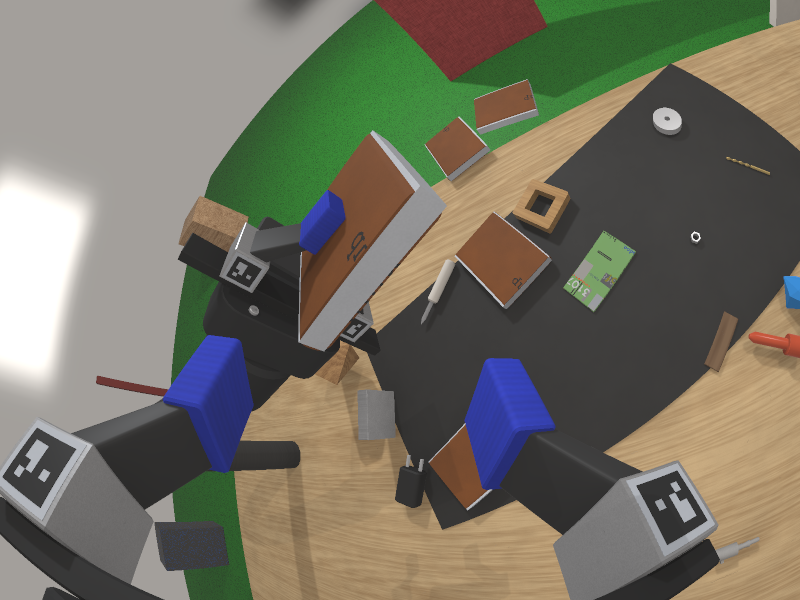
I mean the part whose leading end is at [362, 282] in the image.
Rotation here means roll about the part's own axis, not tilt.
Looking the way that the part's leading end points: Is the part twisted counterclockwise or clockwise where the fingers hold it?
Clockwise
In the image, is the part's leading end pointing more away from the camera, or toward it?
Toward
